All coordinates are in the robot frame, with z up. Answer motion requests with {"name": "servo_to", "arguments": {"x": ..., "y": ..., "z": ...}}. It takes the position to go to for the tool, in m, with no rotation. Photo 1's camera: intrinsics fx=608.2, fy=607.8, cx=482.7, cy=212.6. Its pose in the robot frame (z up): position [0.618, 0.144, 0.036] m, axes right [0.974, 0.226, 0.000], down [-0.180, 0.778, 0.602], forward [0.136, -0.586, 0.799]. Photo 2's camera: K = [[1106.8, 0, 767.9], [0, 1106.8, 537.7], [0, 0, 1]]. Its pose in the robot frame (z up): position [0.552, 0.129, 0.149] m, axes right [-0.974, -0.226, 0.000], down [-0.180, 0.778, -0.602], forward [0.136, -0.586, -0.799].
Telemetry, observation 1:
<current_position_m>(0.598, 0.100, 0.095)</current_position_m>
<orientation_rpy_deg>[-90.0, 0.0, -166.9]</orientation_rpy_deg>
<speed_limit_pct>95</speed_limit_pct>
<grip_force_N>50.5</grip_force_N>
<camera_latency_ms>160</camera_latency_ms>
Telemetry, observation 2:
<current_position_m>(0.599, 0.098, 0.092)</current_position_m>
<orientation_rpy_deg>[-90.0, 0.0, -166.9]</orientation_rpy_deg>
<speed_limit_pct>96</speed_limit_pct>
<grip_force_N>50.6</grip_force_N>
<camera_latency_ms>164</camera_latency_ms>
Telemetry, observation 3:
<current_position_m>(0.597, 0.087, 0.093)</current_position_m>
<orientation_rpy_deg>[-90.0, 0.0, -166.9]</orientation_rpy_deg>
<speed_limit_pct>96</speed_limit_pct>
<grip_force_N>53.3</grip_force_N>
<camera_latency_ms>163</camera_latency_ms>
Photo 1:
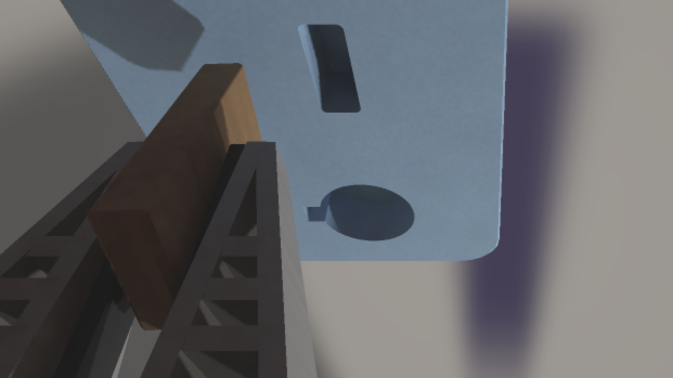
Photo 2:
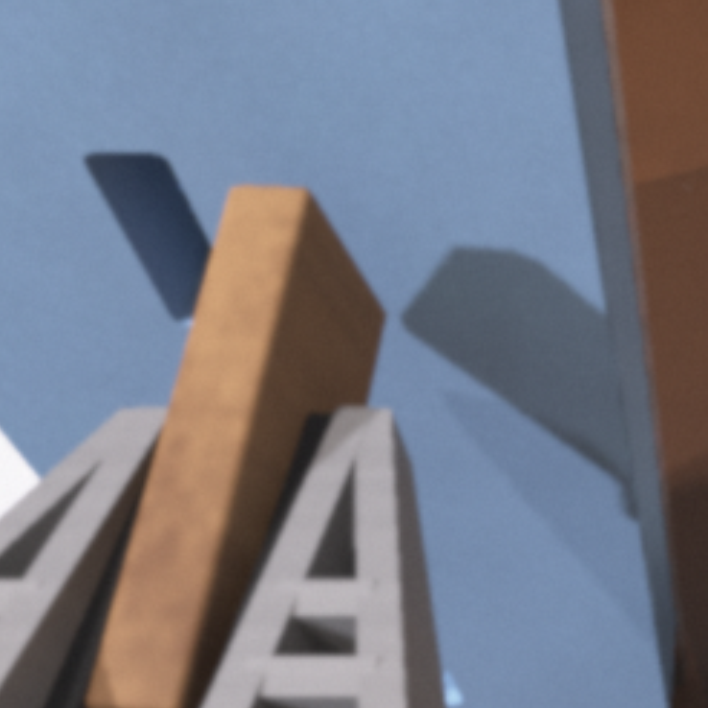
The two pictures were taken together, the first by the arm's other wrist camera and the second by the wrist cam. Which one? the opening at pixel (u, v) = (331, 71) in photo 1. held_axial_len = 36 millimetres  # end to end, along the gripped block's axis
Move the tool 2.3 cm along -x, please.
{"name": "servo_to", "arguments": {"x": 0.574, "y": 0.087, "z": 0.093}}
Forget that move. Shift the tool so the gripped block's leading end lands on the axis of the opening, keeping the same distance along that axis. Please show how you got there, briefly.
Now at (0.597, 0.087, 0.093)
Move by (0.013, 0.003, -0.003)
x: 0.597 + 0.013 = 0.610
y: 0.087 + 0.003 = 0.090
z: 0.093 - 0.003 = 0.090
=> {"name": "servo_to", "arguments": {"x": 0.610, "y": 0.090, "z": 0.090}}
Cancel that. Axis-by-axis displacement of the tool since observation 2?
(-0.002, -0.011, 0.001)
